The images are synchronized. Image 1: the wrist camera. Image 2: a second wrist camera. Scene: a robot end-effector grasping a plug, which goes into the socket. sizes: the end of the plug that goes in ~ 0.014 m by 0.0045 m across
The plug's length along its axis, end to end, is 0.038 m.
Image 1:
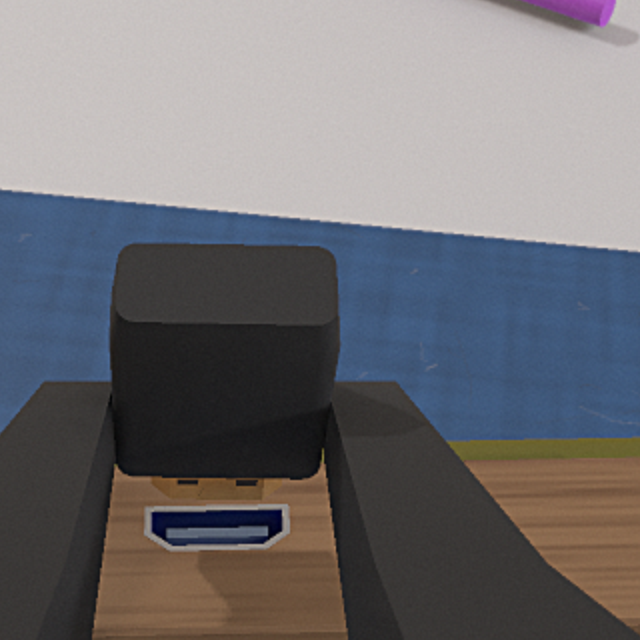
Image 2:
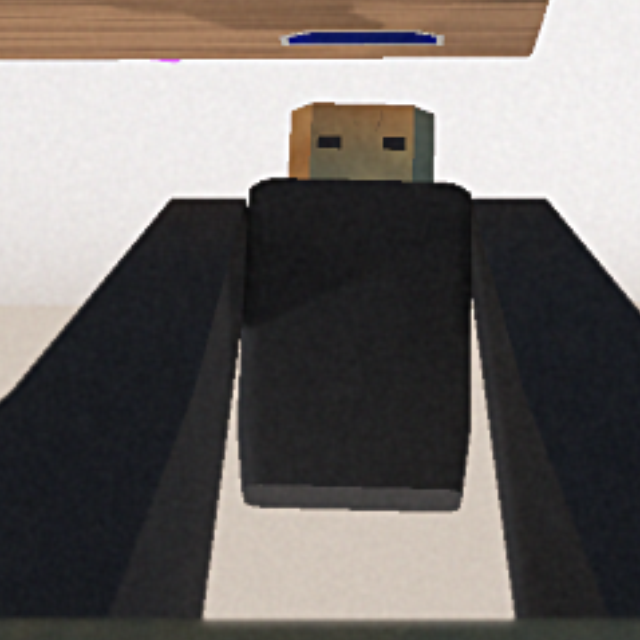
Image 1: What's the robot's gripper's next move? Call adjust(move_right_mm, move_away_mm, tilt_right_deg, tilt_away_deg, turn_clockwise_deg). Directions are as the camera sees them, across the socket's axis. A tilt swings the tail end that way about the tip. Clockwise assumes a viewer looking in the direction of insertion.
adjust(0.1, 0.0, -1, 16, -2)
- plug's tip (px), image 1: (216, 482)
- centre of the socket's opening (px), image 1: (217, 527)
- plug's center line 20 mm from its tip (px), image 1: (221, 387)
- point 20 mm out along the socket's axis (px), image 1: (217, 397)
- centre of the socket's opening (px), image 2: (361, 37)
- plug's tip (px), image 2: (362, 112)
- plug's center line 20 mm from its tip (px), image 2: (357, 306)
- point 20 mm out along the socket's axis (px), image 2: (361, 241)
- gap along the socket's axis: 7.4 mm
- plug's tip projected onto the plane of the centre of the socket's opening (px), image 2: (362, 37)
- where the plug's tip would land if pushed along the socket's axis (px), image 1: (216, 528)

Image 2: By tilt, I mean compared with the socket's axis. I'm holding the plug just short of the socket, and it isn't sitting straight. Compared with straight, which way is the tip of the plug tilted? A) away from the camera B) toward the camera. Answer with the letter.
A
